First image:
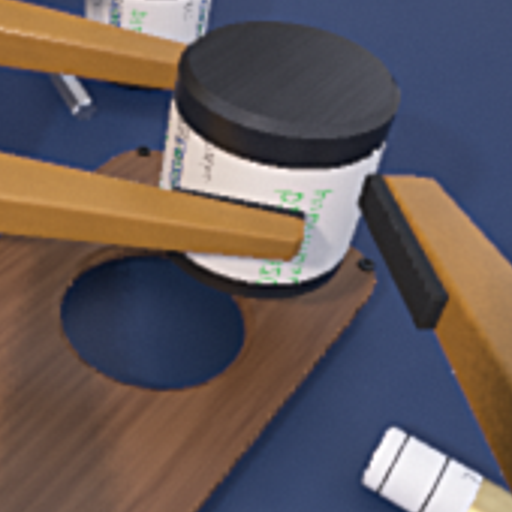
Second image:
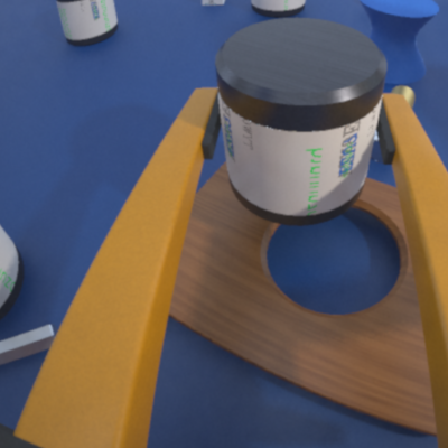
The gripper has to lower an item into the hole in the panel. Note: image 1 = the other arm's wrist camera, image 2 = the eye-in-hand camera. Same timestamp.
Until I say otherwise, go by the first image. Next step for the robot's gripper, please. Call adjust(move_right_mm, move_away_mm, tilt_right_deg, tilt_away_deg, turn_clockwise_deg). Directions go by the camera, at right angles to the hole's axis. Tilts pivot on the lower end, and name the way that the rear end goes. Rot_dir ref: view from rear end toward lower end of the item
adjust(-19.0, -14.1, 0, 0, 0)
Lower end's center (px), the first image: (246, 237)
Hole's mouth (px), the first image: (153, 309)
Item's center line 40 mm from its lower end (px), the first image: (280, 101)
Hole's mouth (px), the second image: (335, 250)
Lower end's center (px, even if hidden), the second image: (296, 174)
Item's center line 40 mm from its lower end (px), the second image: (300, 74)
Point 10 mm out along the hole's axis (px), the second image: (338, 234)
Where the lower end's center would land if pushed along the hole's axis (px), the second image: (295, 207)
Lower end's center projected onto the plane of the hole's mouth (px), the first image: (234, 287)

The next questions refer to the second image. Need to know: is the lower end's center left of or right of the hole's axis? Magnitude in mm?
Left, 15.8 mm

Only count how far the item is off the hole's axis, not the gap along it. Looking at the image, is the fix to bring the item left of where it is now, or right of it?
The fix is to bring it right.
